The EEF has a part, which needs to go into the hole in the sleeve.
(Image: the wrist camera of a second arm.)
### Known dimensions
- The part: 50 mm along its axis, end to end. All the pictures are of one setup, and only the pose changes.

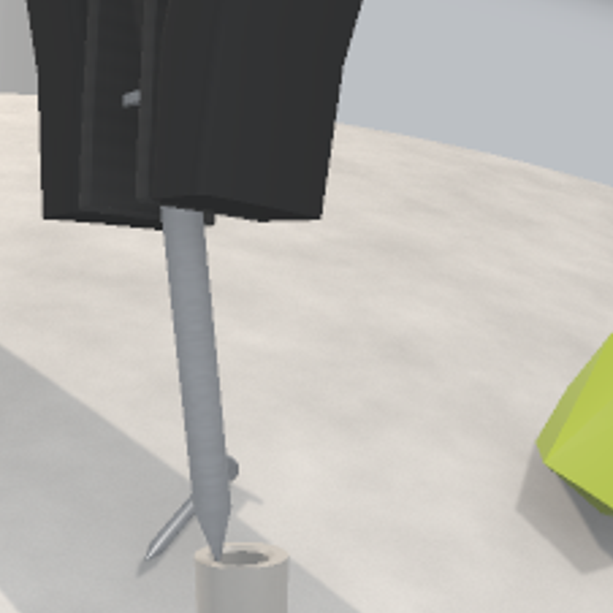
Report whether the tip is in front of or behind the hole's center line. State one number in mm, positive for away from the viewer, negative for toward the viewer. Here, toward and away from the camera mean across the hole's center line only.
-2.5
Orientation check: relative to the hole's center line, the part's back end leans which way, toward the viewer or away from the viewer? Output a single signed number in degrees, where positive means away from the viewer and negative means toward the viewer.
-5
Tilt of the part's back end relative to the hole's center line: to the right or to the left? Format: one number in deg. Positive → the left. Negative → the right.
4
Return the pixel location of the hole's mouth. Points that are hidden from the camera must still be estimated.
(241, 554)
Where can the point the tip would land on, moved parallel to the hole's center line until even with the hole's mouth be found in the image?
(218, 561)

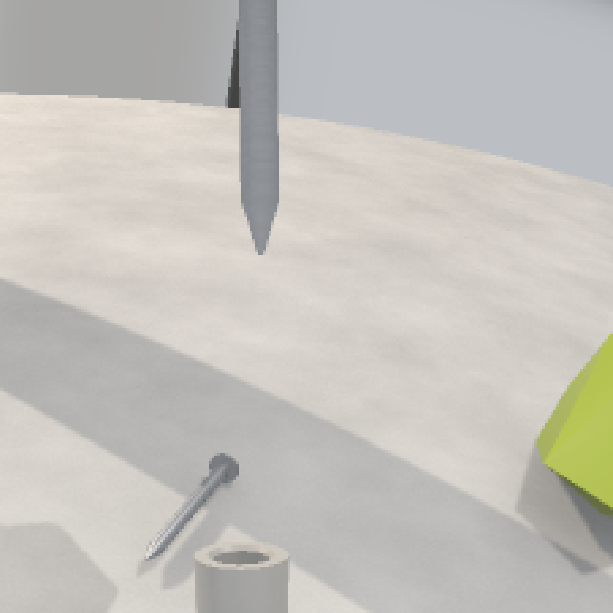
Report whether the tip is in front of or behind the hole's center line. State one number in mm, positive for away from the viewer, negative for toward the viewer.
2.6
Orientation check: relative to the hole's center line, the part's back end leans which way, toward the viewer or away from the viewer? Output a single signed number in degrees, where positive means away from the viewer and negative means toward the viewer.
0
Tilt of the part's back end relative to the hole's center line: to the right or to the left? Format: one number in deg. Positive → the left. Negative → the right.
0
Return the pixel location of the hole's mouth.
(241, 554)
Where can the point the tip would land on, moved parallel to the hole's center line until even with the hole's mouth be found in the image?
(262, 548)

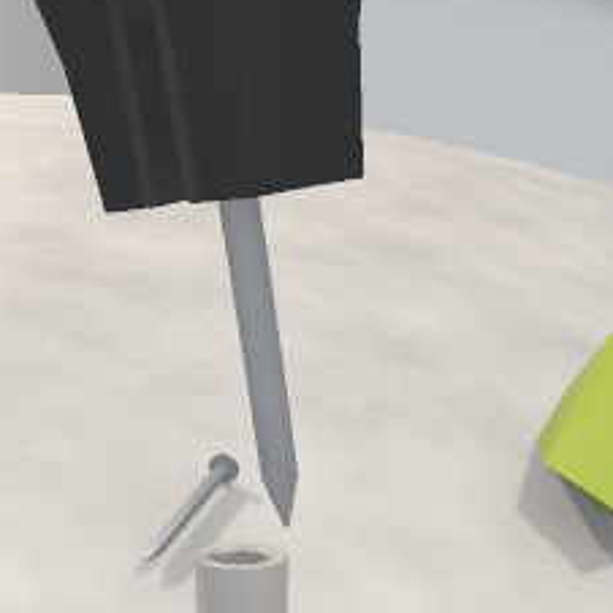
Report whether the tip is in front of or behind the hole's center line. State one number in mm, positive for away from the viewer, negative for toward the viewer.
0.9
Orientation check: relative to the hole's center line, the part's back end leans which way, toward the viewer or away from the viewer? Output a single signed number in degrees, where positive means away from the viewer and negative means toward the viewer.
-9
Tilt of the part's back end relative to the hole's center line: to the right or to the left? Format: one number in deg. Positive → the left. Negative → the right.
8
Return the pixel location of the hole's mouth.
(241, 554)
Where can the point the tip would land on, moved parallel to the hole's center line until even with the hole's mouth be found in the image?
(286, 552)

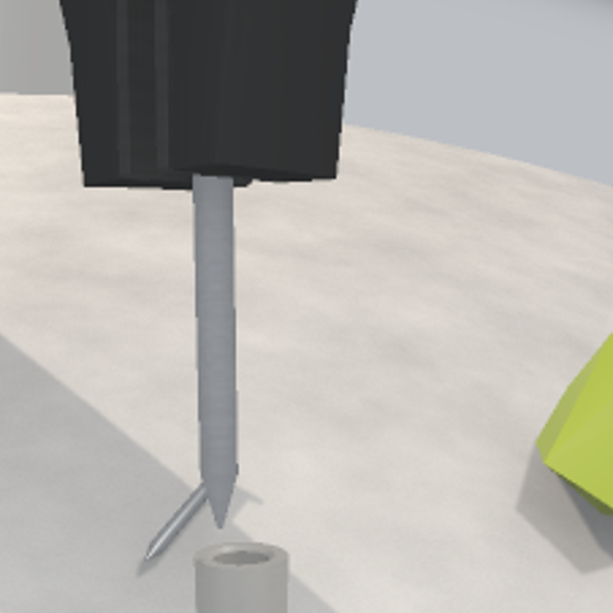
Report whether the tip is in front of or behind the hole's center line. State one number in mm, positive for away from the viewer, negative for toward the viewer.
-2.4
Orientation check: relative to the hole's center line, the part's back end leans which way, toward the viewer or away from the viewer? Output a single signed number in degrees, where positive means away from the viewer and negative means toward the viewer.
0
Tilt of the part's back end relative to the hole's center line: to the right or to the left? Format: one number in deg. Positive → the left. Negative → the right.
0
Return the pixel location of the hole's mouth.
(241, 554)
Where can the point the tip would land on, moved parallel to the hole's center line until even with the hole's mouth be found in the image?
(220, 561)

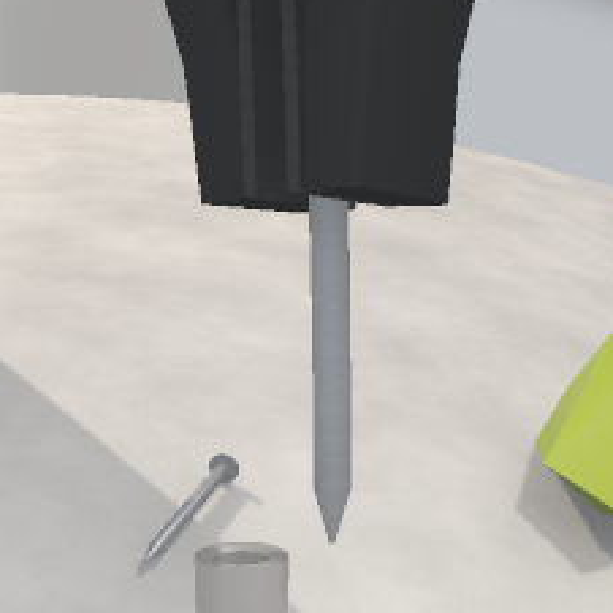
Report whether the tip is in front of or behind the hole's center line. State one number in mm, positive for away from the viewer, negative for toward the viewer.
-0.7
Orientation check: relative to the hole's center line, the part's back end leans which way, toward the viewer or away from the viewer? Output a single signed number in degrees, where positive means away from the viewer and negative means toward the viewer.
2
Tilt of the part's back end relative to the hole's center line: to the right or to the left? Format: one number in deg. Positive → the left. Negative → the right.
1
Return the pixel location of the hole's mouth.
(241, 554)
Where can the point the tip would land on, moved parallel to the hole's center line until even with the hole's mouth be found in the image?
(331, 557)

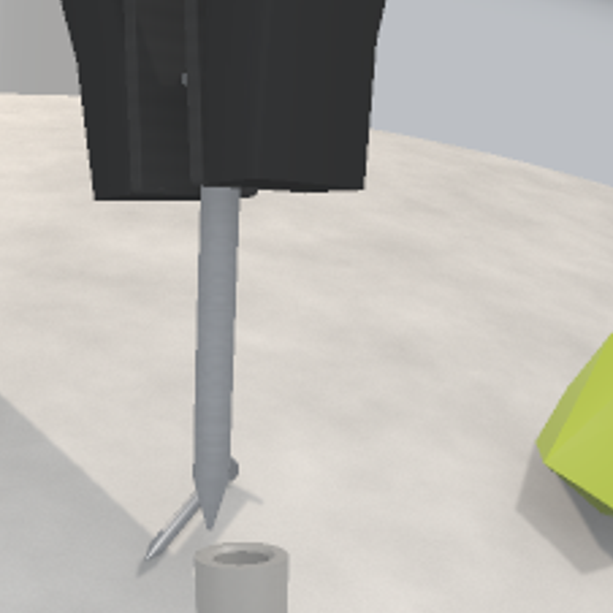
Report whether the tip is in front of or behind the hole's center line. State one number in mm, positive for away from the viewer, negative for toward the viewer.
1.1
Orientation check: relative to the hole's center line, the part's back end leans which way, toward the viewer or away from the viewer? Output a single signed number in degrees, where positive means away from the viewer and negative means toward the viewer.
-2
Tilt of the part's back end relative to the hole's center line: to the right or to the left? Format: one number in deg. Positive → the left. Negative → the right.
-3
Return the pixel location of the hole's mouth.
(241, 554)
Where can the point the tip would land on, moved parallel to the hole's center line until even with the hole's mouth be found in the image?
(210, 552)

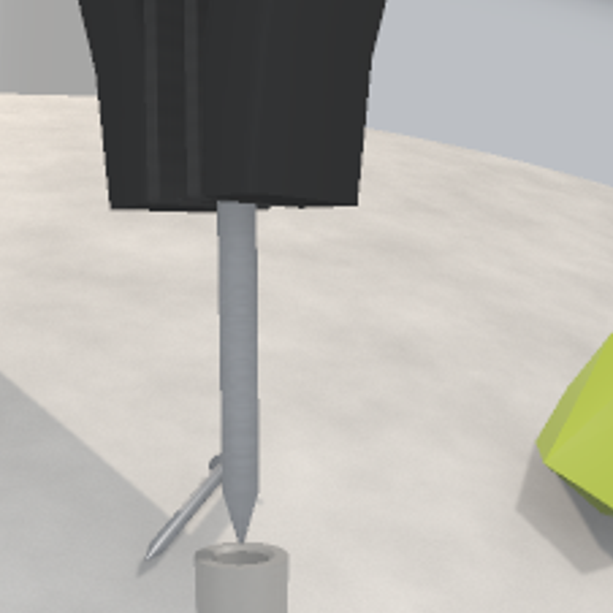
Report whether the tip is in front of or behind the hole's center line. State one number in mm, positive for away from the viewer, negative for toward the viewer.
0.0
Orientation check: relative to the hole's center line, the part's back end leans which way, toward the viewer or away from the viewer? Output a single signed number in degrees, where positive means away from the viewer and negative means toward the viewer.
0
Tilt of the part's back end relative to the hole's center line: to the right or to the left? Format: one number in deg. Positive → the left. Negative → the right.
0
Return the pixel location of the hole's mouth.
(241, 554)
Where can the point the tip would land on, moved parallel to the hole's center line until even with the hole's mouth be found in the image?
(241, 554)

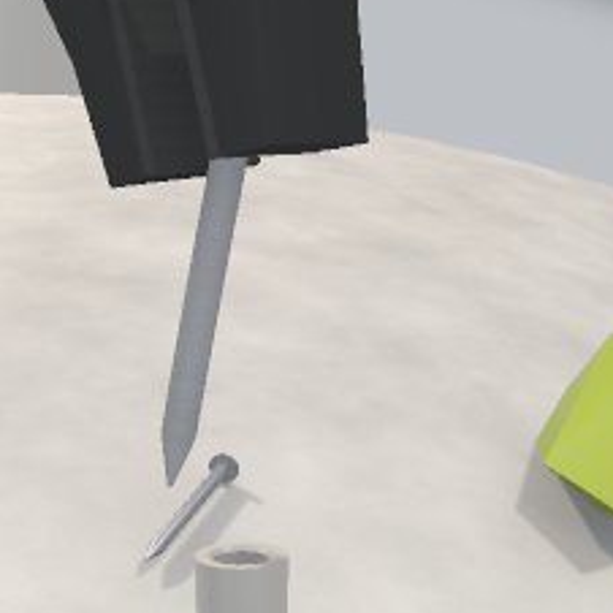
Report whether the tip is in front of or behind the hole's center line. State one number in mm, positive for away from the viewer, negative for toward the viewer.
4.8
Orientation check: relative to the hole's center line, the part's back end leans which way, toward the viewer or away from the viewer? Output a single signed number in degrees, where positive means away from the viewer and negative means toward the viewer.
2
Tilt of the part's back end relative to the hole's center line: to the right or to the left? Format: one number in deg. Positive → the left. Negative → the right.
-11
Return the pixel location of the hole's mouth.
(241, 554)
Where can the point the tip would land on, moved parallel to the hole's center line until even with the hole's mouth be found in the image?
(172, 544)
